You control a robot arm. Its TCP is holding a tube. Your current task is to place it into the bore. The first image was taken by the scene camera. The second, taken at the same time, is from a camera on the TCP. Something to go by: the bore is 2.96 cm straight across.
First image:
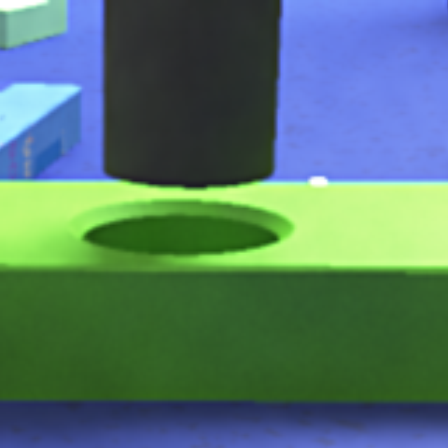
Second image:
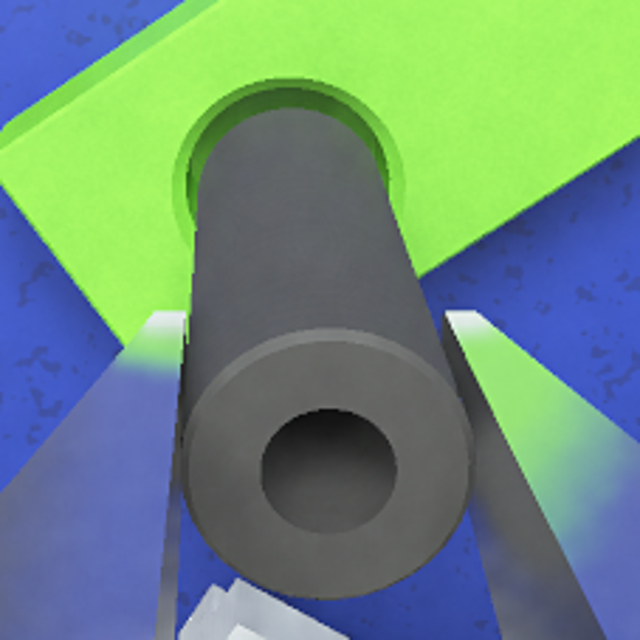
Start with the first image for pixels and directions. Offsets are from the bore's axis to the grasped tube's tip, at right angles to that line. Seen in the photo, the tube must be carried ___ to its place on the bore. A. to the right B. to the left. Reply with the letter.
B
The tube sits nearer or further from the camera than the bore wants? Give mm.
Further, 1.6 mm.
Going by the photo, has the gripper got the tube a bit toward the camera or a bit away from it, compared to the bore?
A bit away from the camera, 1.6 mm.
